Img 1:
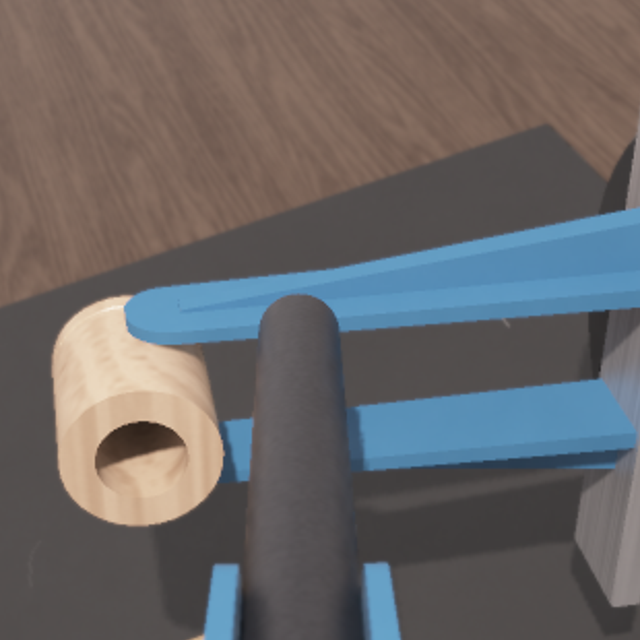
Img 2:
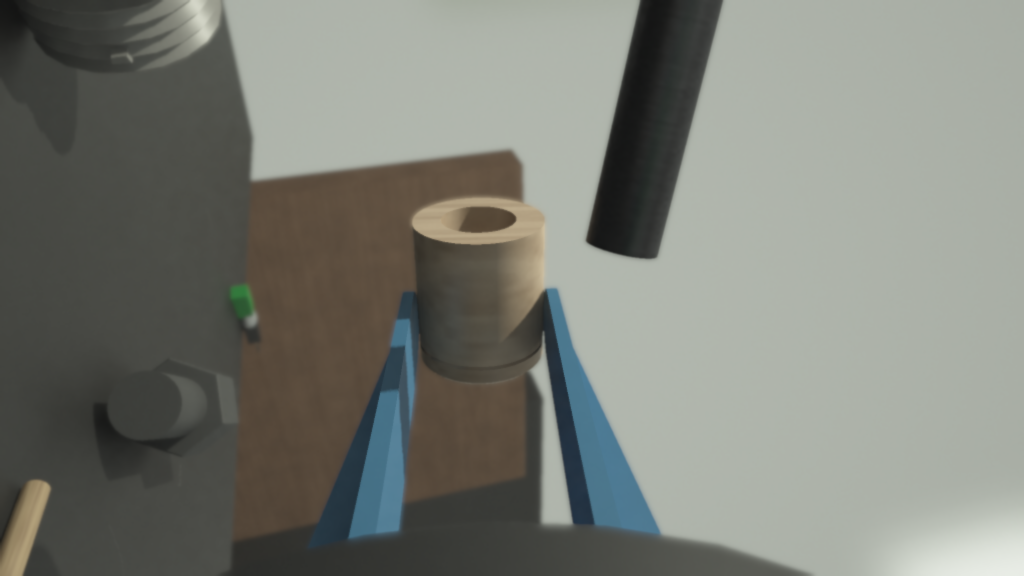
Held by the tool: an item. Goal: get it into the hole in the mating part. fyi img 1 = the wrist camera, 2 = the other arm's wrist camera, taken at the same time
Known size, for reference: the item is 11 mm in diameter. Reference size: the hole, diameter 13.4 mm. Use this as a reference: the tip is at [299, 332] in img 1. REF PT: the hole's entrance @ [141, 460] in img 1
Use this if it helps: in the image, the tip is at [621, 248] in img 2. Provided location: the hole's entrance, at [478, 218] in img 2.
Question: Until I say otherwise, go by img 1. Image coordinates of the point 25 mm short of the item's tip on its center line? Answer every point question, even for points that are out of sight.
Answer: [299, 401]

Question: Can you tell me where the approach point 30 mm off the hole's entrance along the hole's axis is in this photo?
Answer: [160, 594]

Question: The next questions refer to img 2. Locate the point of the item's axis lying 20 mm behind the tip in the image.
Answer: [654, 112]

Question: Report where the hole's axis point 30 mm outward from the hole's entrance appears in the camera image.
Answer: [474, 41]

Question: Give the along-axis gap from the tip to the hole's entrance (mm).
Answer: 3.2

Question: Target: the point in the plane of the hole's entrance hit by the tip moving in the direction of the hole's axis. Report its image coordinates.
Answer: [620, 267]

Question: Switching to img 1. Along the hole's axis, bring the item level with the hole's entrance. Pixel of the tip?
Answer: [295, 321]

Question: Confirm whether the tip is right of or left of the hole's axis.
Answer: right

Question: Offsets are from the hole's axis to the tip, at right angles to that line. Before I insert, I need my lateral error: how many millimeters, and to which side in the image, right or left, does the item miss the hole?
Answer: 25.1 mm, right

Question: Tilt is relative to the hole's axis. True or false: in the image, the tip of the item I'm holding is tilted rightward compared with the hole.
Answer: True

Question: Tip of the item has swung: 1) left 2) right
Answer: 2

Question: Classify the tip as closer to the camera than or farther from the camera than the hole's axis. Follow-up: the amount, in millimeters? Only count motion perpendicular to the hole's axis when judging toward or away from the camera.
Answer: 17.4 mm closer

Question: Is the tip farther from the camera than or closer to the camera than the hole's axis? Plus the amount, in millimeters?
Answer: 17.4 mm closer

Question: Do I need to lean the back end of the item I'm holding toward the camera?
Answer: No.

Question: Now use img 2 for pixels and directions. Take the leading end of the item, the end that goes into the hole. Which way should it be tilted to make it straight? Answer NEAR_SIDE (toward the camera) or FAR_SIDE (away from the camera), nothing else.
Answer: FAR_SIDE

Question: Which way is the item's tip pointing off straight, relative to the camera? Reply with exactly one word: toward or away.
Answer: toward
